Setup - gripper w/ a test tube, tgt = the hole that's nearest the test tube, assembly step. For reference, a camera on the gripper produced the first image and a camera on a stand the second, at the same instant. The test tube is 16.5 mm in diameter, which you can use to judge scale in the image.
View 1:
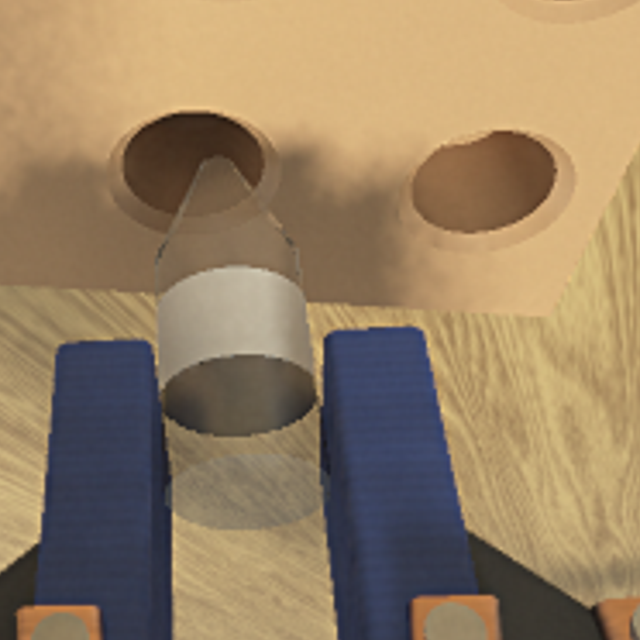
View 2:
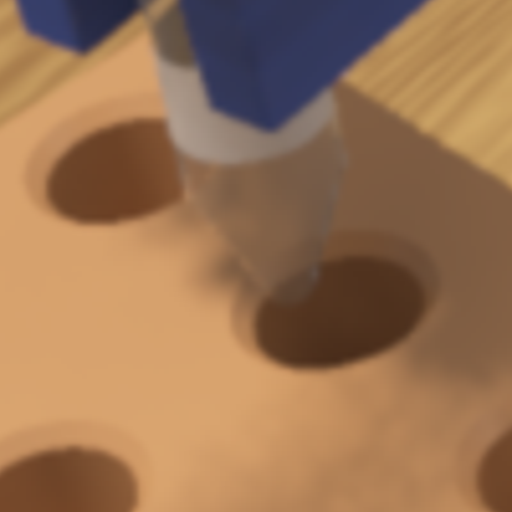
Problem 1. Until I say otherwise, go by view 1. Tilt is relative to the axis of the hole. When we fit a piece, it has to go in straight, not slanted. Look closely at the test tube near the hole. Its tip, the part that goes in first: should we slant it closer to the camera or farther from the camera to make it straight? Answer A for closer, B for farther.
B
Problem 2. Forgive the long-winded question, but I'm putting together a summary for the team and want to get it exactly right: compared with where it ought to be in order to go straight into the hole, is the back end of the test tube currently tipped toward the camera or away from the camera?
Away
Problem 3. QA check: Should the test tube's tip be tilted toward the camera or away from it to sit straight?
The tip should be tilted 4.7° away from the camera.
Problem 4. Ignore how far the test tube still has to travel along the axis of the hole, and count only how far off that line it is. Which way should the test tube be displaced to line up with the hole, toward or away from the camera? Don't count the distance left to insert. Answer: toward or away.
away
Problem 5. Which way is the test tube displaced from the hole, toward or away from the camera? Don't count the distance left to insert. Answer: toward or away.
toward
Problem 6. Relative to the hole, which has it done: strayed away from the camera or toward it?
toward
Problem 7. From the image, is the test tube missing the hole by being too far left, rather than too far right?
No
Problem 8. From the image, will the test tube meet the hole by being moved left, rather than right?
Yes
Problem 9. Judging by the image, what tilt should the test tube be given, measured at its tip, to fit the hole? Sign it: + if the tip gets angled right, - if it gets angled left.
2.1°
